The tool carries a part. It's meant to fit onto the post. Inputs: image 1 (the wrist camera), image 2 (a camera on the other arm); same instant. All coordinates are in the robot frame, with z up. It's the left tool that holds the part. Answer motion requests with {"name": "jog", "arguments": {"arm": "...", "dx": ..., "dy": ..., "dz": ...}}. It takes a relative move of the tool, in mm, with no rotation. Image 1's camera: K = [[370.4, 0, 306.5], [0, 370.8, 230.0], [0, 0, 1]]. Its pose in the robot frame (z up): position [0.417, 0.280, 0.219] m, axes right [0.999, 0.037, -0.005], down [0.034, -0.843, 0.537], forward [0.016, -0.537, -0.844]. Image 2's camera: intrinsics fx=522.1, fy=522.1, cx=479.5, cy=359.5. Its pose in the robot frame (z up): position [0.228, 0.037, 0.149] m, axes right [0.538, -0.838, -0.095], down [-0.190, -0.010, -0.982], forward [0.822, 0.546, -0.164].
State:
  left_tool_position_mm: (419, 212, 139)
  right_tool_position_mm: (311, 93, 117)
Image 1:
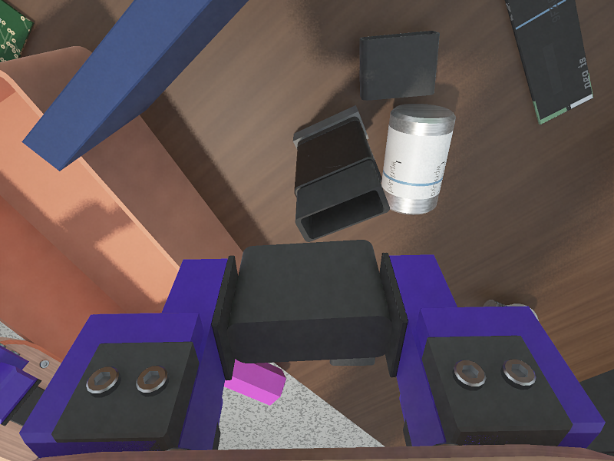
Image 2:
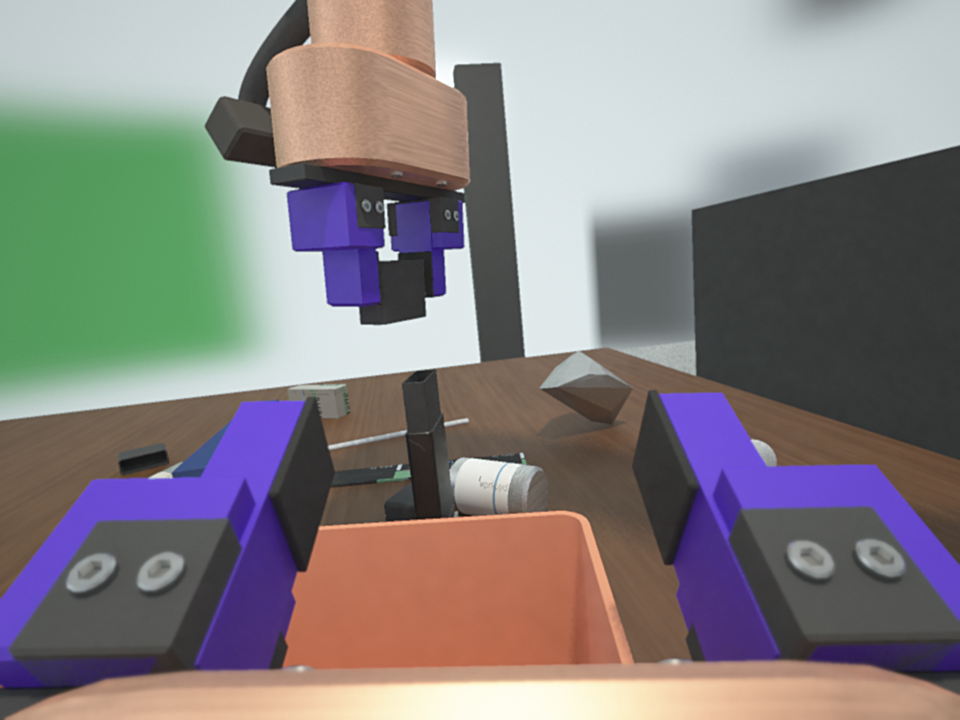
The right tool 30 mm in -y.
{"name": "jog", "arguments": {"arm": "right", "dx": 0, "dy": -30, "dz": 0}}
